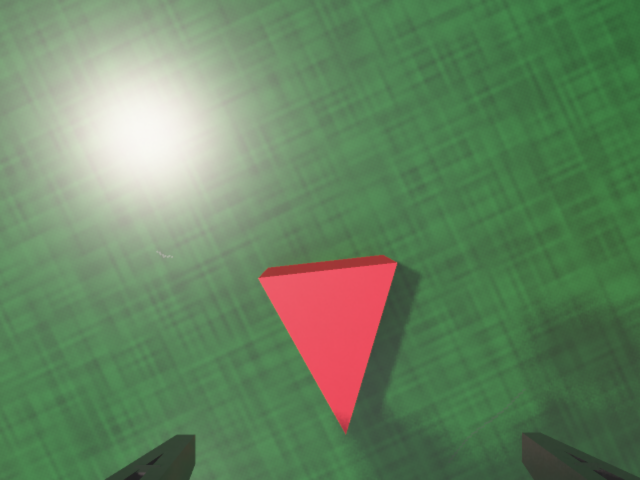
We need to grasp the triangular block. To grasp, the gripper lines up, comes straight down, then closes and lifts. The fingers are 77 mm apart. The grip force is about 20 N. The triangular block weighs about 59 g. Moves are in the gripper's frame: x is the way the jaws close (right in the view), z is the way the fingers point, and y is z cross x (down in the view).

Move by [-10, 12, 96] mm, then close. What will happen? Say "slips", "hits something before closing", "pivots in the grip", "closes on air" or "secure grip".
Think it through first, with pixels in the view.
Open fingertips: [218, 386] and [412, 385]
Their height above the table: 21 mm
Way in: clear.
The fingers overlap it by 24 mm from their tips.
Width at the pads: 13 mm
Once gripped, the pads press on it about 25° from head-on.
Weight: about 59 g
Center of mass: [332, 315], 28 mm horizontally from the middle of where it's gripped
The pads can hold that.
Answer: secure grip
